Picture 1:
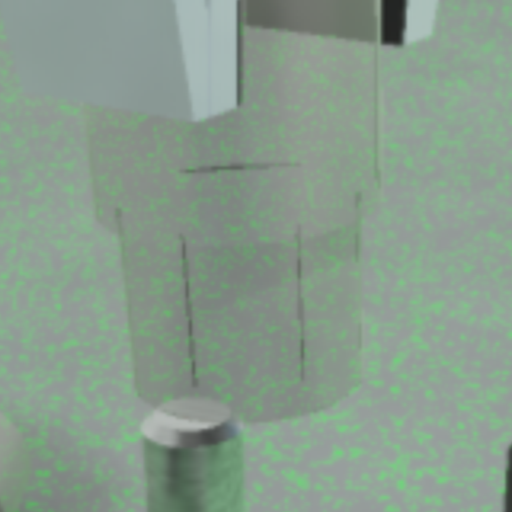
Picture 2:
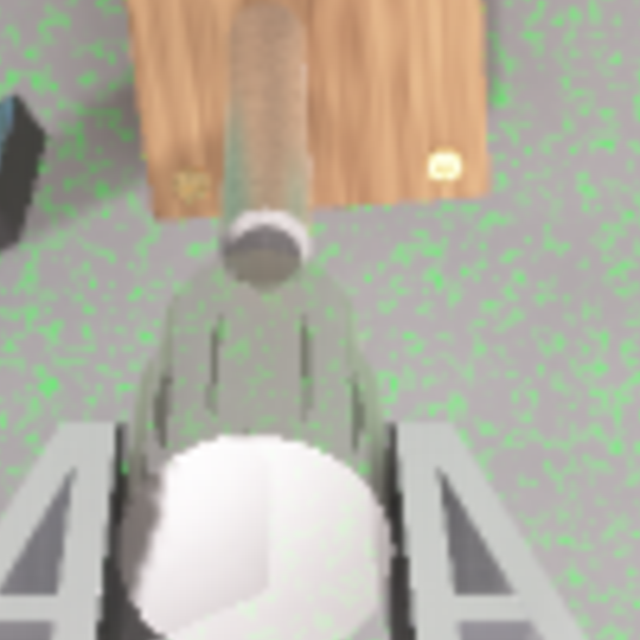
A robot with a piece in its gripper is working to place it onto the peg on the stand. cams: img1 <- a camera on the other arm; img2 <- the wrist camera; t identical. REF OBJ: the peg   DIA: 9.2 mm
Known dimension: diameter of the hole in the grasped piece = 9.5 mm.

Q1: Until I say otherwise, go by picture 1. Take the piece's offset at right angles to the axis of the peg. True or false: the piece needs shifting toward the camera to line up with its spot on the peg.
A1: False
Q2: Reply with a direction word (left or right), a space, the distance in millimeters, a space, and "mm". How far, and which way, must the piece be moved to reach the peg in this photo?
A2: left 5 mm
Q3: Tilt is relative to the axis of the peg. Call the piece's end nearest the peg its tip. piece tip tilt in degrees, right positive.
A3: 2.2
